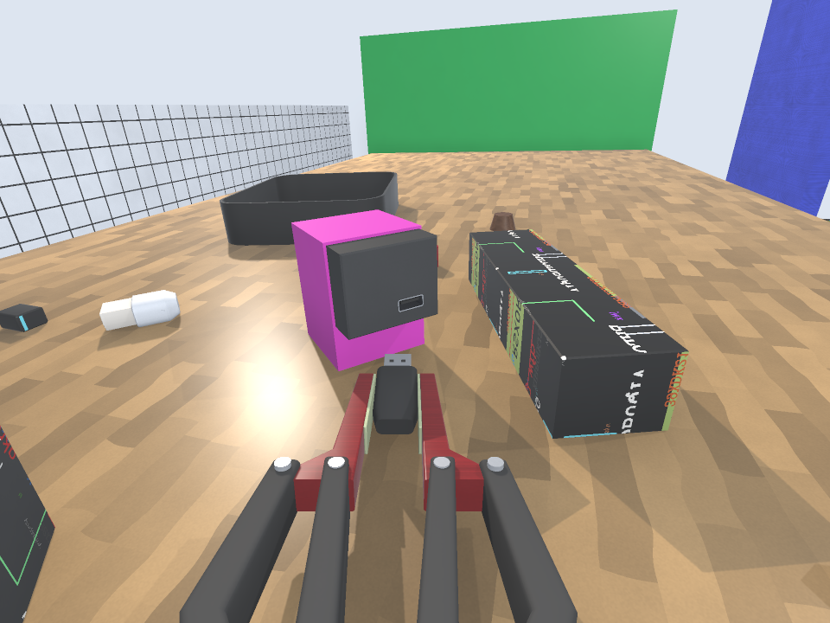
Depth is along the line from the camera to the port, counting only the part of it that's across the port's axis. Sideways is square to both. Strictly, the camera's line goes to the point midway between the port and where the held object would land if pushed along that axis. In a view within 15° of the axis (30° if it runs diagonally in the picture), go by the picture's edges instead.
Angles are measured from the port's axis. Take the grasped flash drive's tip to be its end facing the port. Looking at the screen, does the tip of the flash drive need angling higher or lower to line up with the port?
Lower

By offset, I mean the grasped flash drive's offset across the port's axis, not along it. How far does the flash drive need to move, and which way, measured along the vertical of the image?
23 mm toward the top

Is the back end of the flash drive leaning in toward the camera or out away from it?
toward

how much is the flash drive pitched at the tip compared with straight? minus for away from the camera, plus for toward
-17.7°
